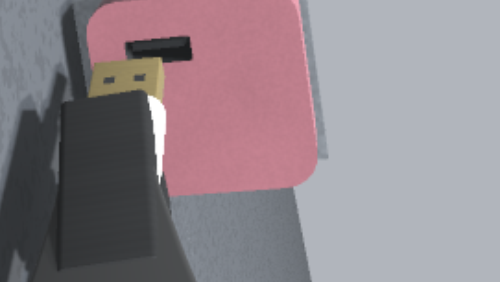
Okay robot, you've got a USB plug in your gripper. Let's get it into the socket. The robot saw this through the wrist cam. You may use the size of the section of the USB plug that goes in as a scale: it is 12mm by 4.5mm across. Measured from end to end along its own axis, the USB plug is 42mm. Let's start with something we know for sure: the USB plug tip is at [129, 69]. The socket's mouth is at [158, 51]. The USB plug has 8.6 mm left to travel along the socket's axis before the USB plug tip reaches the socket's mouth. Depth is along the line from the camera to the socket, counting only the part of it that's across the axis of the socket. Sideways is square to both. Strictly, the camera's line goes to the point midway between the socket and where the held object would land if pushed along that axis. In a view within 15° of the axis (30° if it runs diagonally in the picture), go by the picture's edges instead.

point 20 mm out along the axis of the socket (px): [144, 87]
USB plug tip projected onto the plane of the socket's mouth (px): [136, 54]
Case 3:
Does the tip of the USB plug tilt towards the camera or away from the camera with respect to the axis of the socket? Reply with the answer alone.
towards
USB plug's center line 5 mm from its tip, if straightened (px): [125, 78]
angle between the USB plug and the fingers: 7°
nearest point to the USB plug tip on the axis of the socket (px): [152, 65]
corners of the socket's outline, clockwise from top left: [123, 42], [189, 35], [193, 60], [127, 66]
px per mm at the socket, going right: 5.5
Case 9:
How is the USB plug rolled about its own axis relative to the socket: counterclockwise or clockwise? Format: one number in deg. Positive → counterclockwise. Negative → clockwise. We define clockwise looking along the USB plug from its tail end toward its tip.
-1
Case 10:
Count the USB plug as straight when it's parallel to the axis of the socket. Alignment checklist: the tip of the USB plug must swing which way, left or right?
right
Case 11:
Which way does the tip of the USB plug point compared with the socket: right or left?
Left
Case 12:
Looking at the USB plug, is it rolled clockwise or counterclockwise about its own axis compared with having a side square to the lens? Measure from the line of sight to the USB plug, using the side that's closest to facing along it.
counterclockwise
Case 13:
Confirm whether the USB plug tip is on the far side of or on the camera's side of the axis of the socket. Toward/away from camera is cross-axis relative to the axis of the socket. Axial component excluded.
far side
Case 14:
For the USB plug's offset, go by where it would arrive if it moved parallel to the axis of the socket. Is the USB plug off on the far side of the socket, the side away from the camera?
Yes
